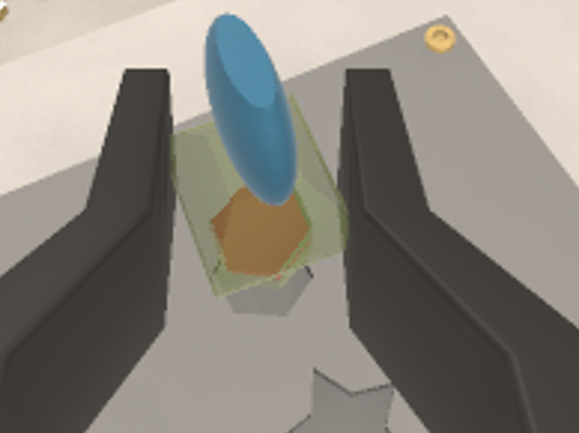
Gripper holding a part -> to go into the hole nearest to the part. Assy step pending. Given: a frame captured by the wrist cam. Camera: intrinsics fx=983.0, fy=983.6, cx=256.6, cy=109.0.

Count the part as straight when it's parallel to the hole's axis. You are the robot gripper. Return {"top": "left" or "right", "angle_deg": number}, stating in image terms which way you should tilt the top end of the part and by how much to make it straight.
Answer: {"top": "right", "angle_deg": 2}
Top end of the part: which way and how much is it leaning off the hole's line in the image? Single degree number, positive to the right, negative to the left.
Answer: -2°
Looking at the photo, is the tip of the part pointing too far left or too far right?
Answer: It's pointing too far right.
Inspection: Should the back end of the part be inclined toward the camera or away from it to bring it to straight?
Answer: The back end should be inclined 2° away from the camera.
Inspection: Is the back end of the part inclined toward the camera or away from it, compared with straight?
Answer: The back end is inclined 2° toward the camera.
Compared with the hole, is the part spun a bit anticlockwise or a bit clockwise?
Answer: clockwise
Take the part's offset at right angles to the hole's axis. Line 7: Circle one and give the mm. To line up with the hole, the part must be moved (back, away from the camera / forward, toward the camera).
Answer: Back, away from the camera, 6.3 mm
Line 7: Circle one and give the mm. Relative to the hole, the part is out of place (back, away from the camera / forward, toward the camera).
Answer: Forward, toward the camera, 6.3 mm
